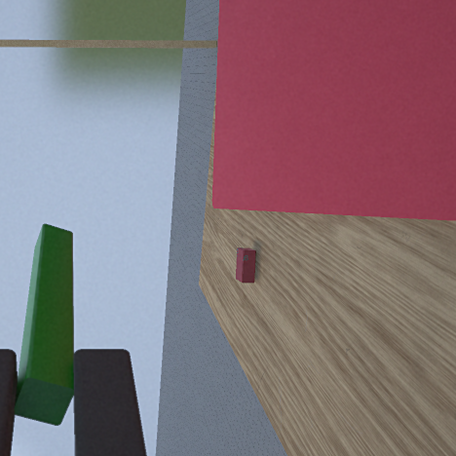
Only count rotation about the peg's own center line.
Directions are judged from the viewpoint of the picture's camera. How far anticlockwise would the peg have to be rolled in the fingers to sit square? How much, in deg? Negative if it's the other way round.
+18
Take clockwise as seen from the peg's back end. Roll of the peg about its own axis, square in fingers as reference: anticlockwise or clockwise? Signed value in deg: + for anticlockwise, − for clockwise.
-18
